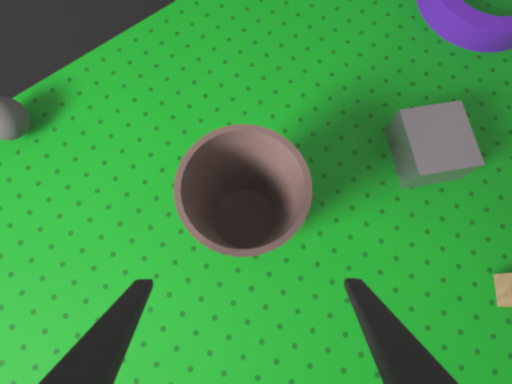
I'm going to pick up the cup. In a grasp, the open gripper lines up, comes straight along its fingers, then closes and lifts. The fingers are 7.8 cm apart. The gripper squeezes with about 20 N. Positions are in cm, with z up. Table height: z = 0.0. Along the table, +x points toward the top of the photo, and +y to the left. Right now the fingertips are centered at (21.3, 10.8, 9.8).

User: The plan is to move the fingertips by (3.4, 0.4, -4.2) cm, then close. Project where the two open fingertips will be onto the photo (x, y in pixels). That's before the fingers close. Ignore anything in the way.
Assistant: (169, 221) and (313, 221)

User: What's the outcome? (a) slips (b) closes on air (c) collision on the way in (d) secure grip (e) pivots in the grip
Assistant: d
